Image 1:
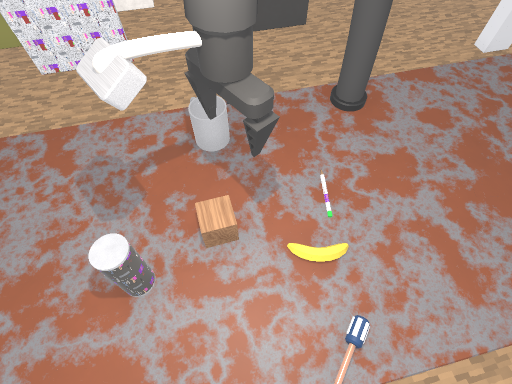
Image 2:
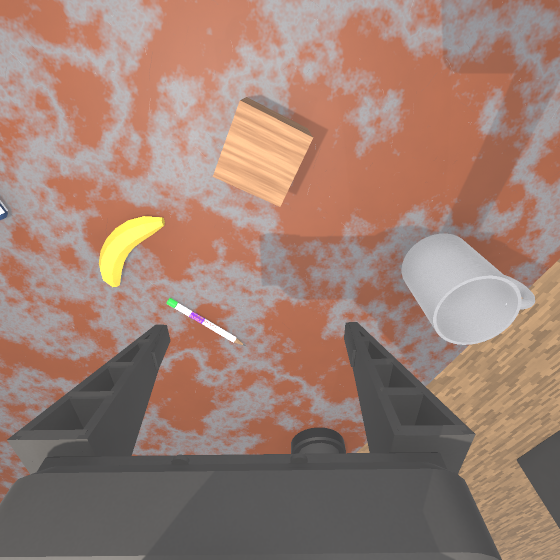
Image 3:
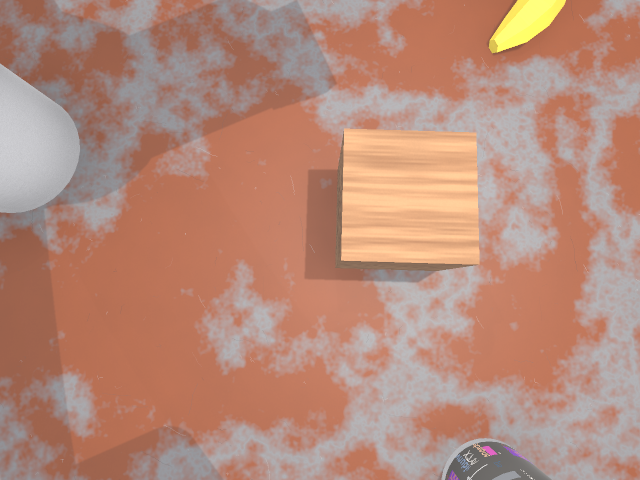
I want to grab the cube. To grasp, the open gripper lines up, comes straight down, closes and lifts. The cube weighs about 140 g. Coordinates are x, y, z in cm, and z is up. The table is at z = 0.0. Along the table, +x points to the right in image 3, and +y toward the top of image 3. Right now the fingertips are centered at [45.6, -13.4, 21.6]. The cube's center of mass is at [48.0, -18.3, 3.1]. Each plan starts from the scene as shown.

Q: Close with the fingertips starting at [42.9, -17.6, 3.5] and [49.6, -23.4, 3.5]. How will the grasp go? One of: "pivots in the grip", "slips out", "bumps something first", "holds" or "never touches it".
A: slips out

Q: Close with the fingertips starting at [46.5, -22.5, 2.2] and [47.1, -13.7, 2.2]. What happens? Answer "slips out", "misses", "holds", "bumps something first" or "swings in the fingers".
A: holds

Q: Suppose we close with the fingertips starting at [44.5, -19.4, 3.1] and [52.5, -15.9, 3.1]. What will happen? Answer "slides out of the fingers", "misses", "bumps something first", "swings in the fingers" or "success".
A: success

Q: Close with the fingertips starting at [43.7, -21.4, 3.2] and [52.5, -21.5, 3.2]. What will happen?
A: It's held firmly, and lifts cleanly.

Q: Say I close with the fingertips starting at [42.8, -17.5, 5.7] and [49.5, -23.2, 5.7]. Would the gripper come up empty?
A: Yes

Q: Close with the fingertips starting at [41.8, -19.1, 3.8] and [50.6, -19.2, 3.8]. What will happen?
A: A finger hits the cube on the way in.

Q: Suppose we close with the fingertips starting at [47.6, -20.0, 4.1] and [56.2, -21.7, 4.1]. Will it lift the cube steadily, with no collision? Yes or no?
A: No

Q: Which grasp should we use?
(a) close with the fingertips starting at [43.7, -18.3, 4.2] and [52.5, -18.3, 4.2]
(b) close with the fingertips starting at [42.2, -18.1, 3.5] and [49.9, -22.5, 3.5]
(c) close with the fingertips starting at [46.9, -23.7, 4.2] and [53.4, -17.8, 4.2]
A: (a)

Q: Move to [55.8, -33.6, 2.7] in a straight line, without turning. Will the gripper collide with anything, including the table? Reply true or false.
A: true

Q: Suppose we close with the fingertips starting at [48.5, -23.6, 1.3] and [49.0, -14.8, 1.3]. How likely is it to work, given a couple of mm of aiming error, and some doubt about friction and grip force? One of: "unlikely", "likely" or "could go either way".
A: likely
